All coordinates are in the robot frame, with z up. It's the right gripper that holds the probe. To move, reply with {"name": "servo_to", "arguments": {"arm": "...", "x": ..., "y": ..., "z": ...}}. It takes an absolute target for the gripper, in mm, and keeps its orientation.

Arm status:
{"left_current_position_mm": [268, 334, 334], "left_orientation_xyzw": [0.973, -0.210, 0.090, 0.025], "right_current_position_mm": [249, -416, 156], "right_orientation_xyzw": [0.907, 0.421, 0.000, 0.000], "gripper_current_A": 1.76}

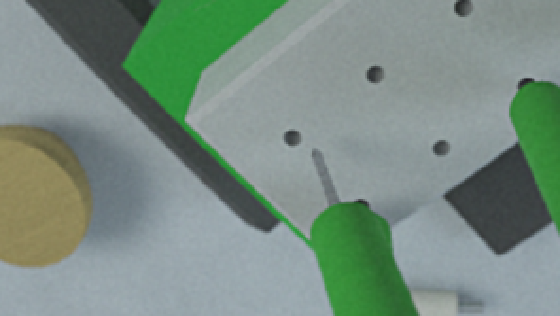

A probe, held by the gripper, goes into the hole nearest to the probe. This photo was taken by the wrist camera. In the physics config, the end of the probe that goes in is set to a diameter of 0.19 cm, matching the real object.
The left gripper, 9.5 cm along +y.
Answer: {"name": "servo_to", "arguments": {"arm": "left", "x": 268, "y": 429, "z": 334}}

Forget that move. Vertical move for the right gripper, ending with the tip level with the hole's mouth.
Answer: {"name": "servo_to", "arguments": {"arm": "right", "x": 249, "y": -416, "z": 152}}
